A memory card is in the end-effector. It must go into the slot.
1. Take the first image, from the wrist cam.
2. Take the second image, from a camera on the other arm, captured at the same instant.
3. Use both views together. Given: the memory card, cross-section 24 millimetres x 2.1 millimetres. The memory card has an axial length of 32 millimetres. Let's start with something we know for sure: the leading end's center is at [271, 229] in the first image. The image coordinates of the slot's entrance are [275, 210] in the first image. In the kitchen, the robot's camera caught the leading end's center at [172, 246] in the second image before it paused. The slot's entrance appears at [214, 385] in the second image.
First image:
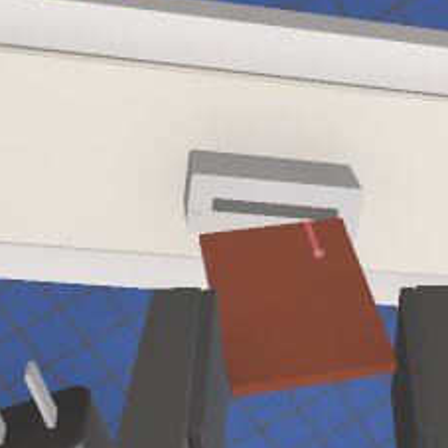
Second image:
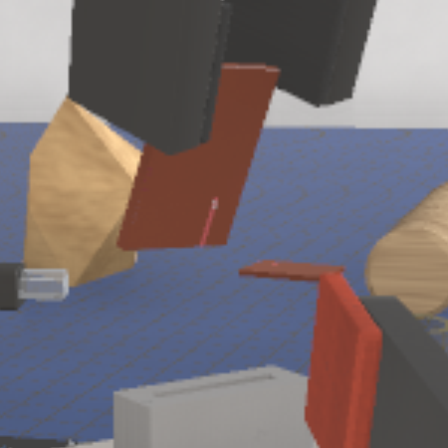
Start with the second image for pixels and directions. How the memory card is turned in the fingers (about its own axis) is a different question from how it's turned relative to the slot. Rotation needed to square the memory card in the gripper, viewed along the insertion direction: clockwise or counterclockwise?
Counterclockwise

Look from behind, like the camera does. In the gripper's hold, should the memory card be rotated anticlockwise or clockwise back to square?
It should be rotated anticlockwise by 3 degrees.

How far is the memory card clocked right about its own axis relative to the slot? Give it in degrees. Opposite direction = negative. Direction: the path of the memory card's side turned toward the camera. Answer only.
10

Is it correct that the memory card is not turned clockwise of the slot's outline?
Yes

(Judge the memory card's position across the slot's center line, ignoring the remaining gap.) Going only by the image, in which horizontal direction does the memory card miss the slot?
Leftward

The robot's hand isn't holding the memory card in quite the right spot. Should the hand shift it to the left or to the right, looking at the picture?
It should shift it to the right.

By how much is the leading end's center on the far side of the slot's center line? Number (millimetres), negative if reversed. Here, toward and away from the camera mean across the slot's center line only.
2.3

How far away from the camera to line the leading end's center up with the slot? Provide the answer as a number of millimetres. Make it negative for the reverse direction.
-2.3

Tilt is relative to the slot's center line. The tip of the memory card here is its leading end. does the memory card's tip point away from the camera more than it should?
yes

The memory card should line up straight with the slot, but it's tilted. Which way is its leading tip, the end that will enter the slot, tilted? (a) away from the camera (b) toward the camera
a

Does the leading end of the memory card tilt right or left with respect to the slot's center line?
left

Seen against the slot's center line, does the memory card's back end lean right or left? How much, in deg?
right, 16°
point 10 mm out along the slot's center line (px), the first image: [282, 231]
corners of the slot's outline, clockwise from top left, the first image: [213, 197], [338, 209], [336, 221], [211, 211]
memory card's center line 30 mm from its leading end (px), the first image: [313, 369]
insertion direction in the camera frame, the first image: [-0.14, -0.37, 0.92]
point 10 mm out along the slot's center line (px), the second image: [215, 327]
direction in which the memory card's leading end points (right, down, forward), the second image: [-0.22, 0.91, 0.36]
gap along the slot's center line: 23.5 mm
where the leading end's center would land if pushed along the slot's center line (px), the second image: [171, 381]
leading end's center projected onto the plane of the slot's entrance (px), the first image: [256, 178]

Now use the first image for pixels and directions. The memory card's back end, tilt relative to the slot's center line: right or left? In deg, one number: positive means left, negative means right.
0
